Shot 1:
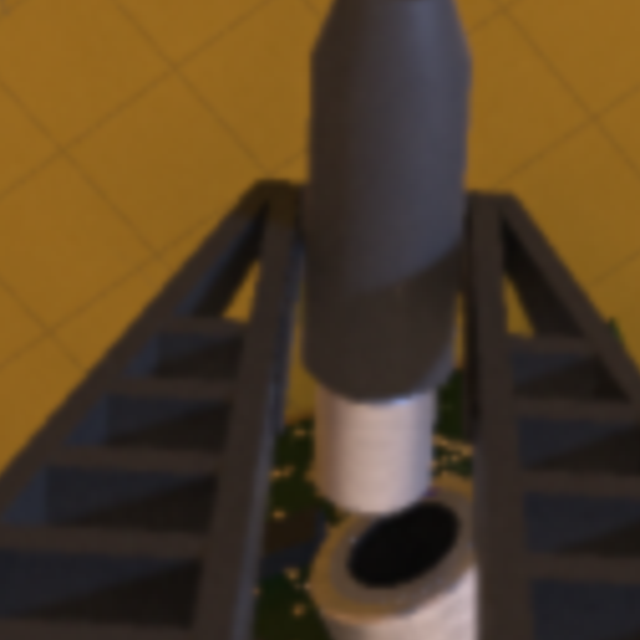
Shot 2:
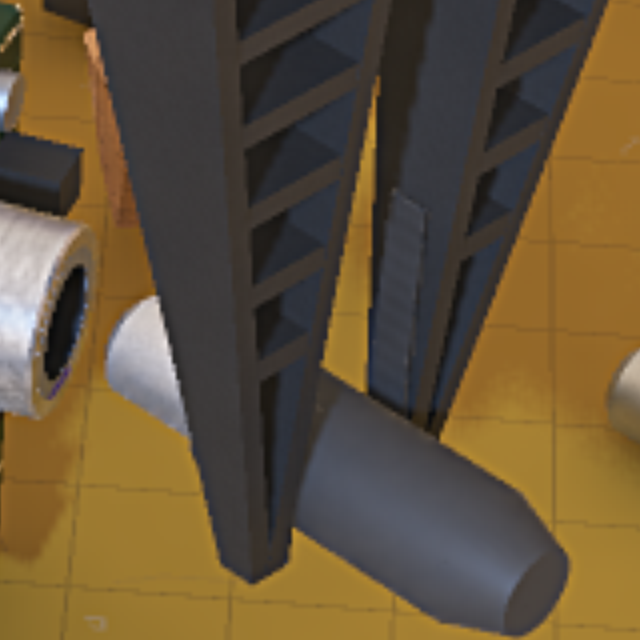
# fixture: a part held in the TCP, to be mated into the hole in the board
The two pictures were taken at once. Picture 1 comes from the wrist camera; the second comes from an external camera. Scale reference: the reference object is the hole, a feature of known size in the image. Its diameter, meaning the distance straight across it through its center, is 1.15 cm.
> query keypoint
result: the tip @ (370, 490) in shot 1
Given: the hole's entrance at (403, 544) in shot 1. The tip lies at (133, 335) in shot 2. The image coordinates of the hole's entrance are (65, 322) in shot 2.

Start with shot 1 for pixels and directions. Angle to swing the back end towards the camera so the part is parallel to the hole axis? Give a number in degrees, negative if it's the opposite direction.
-7
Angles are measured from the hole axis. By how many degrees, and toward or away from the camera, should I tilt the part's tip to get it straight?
7 degrees, toward the camera.
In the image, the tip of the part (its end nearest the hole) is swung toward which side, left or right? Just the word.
left
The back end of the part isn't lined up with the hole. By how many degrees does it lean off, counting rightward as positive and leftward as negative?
+23°
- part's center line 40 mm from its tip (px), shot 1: (390, 91)
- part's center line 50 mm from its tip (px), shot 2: (533, 591)
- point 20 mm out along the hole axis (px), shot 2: (265, 375)
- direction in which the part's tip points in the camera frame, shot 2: [-0.73, -0.47, 0.49]
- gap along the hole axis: 6.6 mm
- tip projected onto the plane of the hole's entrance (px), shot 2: (68, 318)
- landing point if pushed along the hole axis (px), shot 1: (396, 547)
